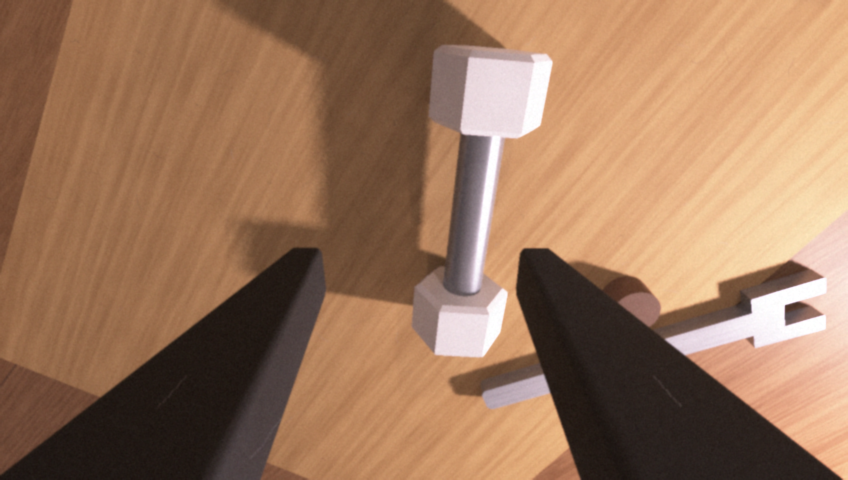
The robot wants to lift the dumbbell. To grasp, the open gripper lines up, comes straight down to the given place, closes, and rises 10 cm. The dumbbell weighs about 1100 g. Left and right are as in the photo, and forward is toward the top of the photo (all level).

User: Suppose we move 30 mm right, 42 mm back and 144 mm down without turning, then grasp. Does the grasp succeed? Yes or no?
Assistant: Yes

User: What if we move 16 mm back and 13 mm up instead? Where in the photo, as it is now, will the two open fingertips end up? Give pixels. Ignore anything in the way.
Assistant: (320, 355) and (521, 355)

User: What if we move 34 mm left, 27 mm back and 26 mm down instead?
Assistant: (247, 301) and (393, 301)

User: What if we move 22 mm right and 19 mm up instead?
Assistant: (411, 316) and (639, 316)

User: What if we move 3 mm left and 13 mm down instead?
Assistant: (323, 246) and (498, 247)

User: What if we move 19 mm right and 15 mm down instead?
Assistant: (403, 244) and (575, 244)

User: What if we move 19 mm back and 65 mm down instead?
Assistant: (361, 229) and (482, 230)

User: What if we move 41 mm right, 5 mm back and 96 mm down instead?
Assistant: (456, 172) and (563, 172)

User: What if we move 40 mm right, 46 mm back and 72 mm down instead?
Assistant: (456, 278) and (566, 278)
